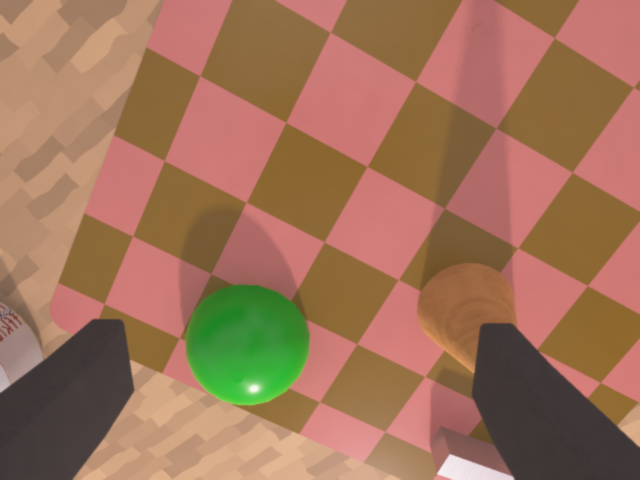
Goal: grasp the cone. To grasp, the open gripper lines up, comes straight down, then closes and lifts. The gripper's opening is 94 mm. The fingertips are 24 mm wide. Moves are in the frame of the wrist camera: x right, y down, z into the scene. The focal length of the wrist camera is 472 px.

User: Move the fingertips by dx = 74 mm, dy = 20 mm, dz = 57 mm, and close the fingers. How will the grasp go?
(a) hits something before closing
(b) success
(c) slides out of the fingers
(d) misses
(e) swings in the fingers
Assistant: b

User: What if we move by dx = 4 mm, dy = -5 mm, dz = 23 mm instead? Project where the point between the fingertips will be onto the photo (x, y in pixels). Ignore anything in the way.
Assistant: [317, 325]

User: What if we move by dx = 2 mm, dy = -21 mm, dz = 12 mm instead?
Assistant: [310, 279]
